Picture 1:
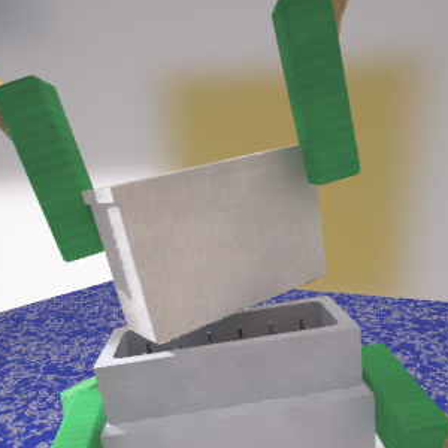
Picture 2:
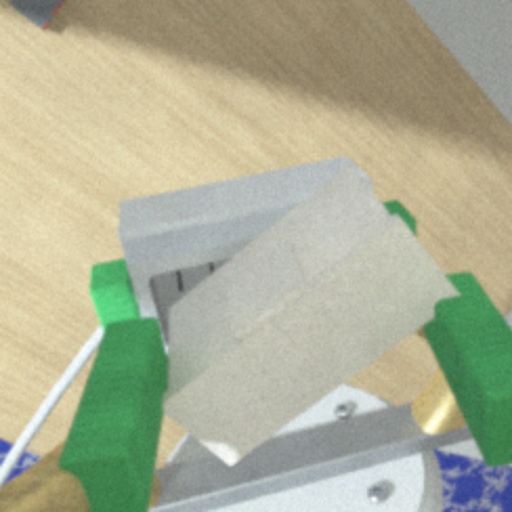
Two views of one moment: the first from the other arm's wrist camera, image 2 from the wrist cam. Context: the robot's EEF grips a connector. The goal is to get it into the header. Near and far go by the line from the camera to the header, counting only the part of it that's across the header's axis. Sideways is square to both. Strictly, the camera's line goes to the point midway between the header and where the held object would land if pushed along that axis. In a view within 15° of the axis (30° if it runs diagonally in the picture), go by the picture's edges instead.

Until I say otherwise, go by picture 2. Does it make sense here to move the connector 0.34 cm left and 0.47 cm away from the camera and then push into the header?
No. Tilt the connector's back end 3° right, pivoting on its leading end. Roll it 30° clockwise, as seen from its back end. Then make that move, and slide it straight in.
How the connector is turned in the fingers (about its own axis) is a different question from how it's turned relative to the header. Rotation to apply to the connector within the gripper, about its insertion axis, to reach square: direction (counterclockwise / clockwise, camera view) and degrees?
clockwise, 31°
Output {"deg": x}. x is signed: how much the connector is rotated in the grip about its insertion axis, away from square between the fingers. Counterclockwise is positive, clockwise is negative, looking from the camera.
{"deg": 31}
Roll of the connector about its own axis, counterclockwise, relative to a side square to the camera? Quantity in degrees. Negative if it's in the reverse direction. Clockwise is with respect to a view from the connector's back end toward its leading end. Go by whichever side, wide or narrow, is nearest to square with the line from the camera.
23
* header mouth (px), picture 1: (223, 327)
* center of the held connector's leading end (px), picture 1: (231, 300)
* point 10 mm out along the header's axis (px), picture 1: (215, 275)
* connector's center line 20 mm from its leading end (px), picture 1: (210, 194)
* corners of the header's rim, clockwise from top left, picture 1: (124, 330), (318, 300), (340, 324), (111, 359)
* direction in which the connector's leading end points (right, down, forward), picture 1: [0.19, 0.90, 0.38]
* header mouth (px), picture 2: (270, 289)
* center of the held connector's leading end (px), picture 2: (282, 268)
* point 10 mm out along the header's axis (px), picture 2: (281, 317)
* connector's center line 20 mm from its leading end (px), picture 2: (303, 332)
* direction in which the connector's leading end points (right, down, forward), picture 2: [-0.17, -0.46, 0.87]
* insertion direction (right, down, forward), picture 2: [-0.22, -0.43, 0.88]
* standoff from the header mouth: 0.34 cm
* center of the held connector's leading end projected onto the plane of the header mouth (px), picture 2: (278, 259)
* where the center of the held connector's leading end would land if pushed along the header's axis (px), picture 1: (234, 317)
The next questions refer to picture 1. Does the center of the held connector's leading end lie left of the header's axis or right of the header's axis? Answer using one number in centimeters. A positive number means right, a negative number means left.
0.22
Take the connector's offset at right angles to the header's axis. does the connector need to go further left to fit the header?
yes
